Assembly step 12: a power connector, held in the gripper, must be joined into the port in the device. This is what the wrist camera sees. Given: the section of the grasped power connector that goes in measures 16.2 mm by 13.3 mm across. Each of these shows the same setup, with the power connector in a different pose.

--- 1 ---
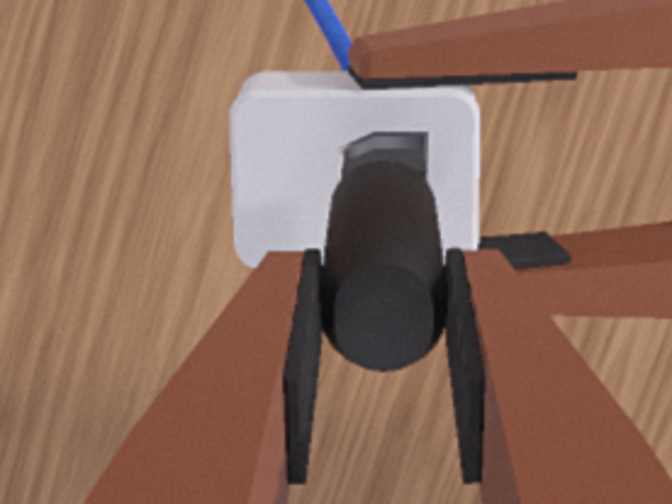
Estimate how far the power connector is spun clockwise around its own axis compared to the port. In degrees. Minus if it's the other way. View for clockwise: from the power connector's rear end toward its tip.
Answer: 0
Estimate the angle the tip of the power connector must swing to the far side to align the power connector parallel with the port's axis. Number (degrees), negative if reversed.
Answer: 0
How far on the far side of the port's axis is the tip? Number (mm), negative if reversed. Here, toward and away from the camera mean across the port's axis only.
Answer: 0.0
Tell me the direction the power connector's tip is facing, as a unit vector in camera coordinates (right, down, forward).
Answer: [0.00, -0.18, 0.98]

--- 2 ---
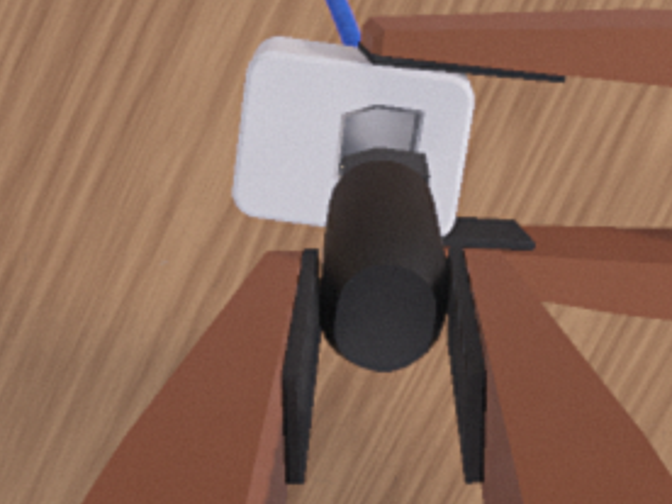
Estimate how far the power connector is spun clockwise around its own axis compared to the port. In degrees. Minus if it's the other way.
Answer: 0
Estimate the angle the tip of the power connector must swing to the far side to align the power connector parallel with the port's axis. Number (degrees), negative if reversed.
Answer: 0
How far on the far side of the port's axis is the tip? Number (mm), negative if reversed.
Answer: -0.1
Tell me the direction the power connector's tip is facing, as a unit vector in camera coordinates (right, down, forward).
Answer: [-0.02, -0.18, 0.98]
